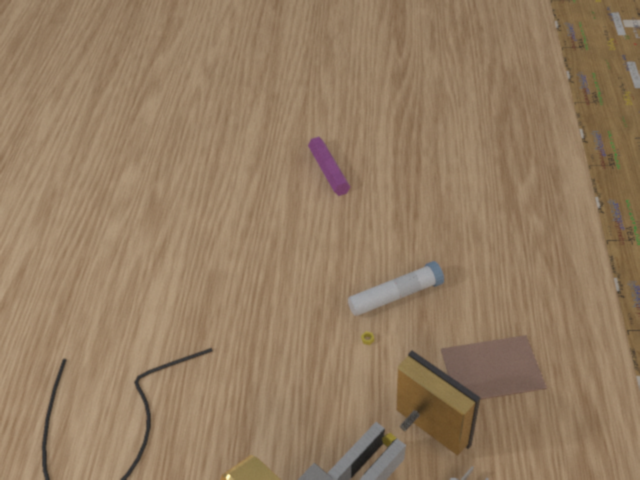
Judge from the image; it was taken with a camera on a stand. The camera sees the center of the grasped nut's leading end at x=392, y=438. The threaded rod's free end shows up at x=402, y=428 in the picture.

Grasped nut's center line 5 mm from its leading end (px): x=387, y=442
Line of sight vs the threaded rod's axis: 67 degrees
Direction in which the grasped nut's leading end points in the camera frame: [0.70, -0.39, 0.60]
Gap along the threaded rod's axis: 11.5 mm
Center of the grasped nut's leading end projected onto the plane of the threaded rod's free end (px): x=402, y=427
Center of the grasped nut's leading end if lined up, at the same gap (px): x=392, y=439
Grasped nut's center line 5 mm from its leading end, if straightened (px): x=387, y=443

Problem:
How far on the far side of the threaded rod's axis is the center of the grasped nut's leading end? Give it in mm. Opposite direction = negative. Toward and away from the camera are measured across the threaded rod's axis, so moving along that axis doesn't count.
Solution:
-0.6

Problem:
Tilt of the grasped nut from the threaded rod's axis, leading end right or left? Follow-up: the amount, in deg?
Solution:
Right, 6 degrees

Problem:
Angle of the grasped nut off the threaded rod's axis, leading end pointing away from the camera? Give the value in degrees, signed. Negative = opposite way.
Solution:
12
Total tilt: 13 degrees
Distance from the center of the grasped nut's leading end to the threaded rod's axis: 0.7 mm
